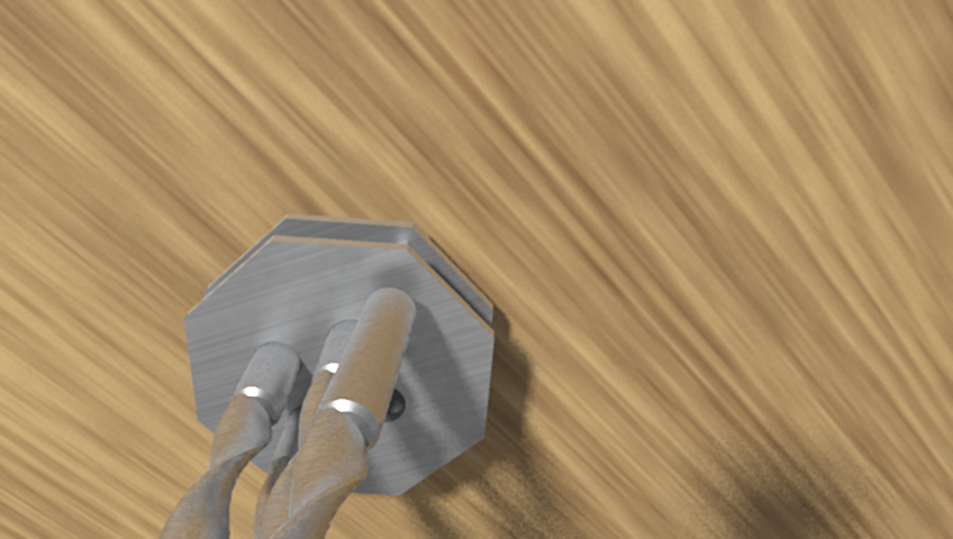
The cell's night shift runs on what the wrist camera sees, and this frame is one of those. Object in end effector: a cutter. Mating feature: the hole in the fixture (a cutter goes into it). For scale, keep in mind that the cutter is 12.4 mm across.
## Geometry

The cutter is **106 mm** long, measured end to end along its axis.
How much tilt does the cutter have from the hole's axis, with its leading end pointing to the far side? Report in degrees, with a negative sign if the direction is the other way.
0
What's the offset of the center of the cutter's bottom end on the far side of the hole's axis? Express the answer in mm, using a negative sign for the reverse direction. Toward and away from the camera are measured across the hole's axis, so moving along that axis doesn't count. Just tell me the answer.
-33
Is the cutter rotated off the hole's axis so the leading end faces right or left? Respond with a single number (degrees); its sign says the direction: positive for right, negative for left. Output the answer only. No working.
4
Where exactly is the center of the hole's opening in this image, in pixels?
[382, 403]
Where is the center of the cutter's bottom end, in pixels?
[391, 308]
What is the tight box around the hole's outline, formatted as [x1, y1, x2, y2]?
[359, 384, 405, 422]
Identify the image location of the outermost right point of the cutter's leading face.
[411, 313]
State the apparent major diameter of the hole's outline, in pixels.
47 px
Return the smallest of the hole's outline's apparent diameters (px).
37 px
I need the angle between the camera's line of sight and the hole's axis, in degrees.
38°
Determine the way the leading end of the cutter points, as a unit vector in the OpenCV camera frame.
[0.06, -0.43, 0.90]
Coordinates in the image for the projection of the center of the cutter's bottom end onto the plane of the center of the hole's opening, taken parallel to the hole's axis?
[394, 296]
